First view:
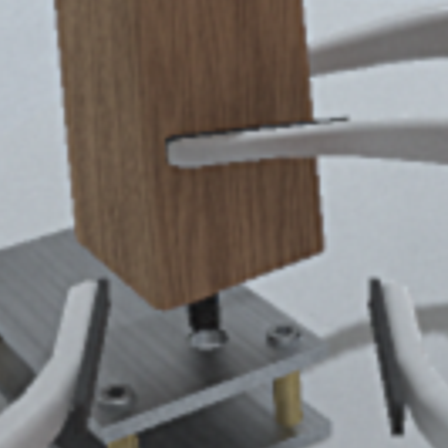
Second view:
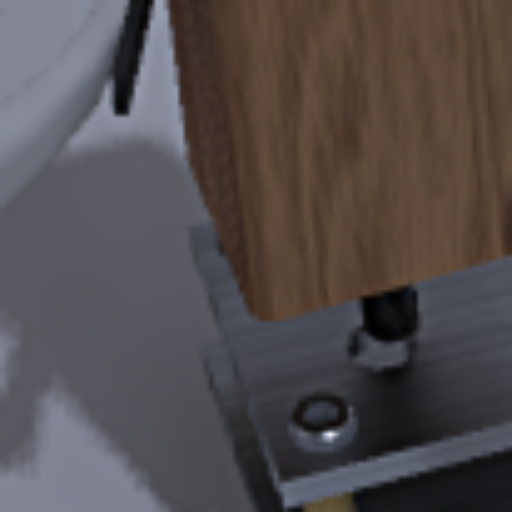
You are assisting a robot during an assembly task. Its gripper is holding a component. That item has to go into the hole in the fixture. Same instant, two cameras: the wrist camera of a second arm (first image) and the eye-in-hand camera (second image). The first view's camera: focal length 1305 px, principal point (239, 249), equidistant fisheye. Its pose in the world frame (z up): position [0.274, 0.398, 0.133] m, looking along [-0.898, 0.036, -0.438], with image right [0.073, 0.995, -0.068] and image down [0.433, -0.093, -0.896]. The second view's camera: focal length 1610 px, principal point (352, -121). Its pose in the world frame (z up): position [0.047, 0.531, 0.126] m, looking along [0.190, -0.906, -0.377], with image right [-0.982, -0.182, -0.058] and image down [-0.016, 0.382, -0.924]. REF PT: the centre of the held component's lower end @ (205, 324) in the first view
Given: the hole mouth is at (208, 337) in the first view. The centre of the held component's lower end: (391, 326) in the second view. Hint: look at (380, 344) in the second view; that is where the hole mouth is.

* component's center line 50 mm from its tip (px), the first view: (180, 55)
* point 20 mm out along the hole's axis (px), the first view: (198, 234)
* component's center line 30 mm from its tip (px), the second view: (359, 64)
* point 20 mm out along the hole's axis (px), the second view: (369, 175)
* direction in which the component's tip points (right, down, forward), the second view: [0.11, 0.92, 0.37]
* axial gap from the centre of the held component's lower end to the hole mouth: 2.1 mm
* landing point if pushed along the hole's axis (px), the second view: (392, 342)
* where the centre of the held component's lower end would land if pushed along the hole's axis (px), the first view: (205, 334)
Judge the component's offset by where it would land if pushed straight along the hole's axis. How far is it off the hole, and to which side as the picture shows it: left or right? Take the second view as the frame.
1.3 mm to the right
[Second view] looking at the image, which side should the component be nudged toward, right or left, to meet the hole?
left
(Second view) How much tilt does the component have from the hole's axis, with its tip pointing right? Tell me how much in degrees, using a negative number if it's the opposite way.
+3
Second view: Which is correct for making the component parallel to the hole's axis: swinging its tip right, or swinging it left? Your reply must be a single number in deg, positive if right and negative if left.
-3
